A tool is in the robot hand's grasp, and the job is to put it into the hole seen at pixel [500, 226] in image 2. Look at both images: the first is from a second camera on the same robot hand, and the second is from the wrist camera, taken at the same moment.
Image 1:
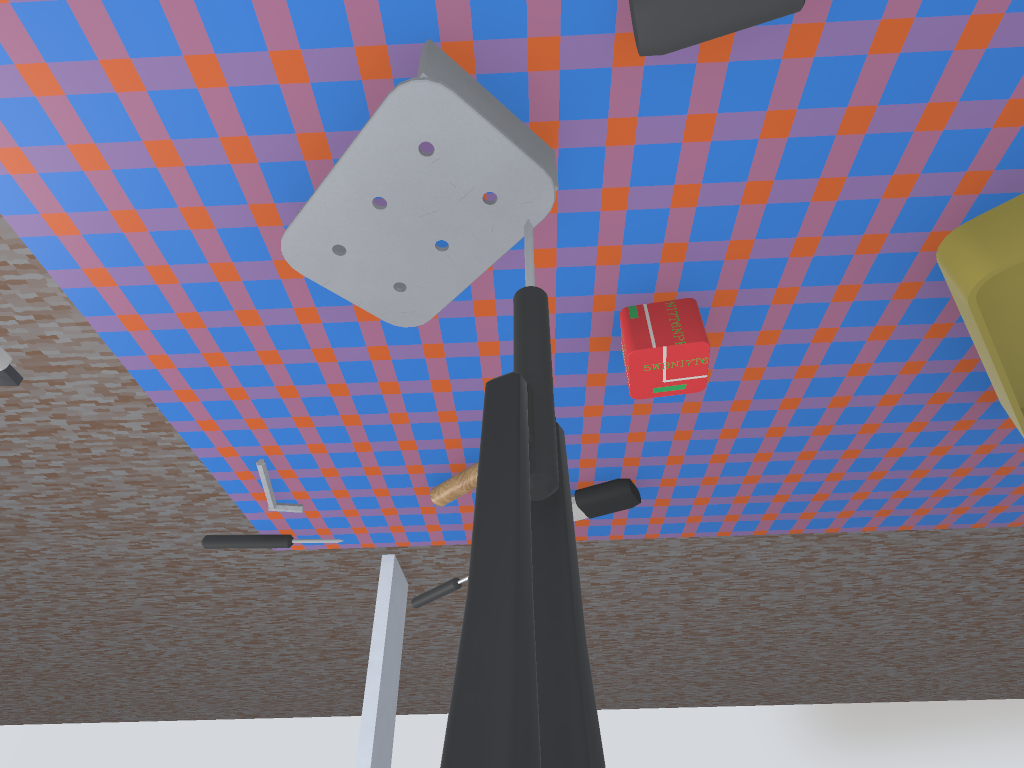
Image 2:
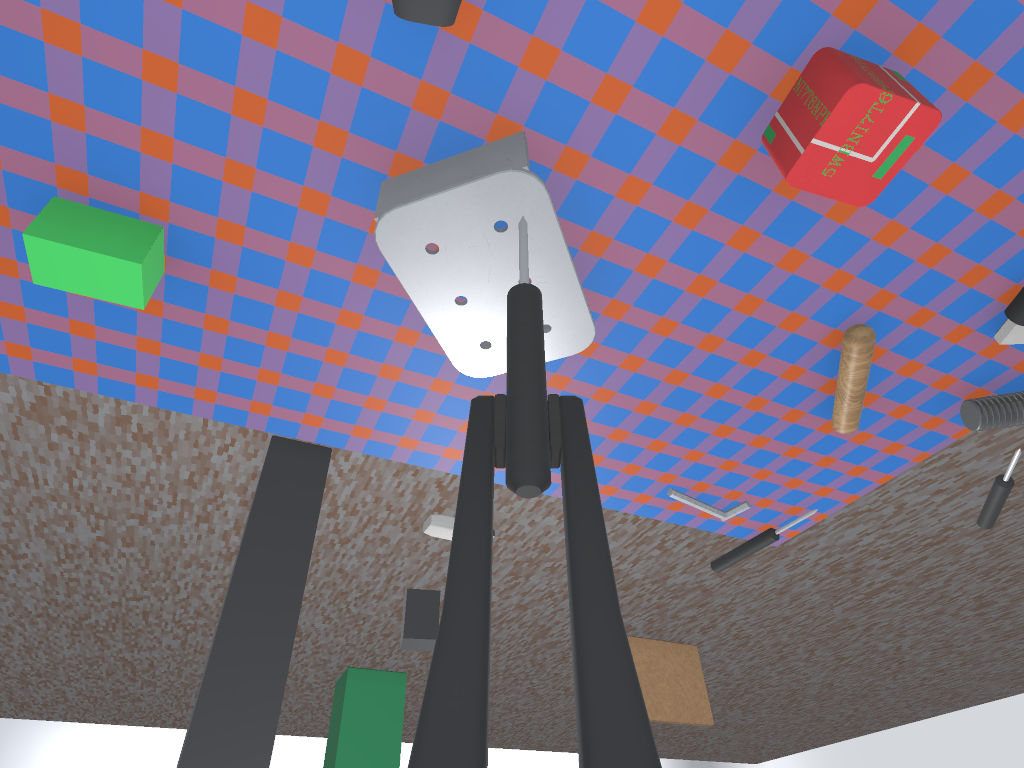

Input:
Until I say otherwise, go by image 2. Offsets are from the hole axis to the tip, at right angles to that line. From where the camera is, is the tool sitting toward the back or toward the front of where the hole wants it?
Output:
front

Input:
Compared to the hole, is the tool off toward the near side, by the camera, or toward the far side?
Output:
Toward the near side, 9 mm.

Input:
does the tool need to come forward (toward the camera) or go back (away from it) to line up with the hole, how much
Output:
back, 9 mm

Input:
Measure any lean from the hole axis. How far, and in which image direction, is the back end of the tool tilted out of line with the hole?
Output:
2° to the left

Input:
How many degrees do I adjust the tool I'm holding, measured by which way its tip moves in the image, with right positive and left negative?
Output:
-2°

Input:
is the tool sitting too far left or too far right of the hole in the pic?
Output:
too far right

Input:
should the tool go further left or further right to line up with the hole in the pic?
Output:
further left

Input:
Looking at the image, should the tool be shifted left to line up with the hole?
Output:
Yes
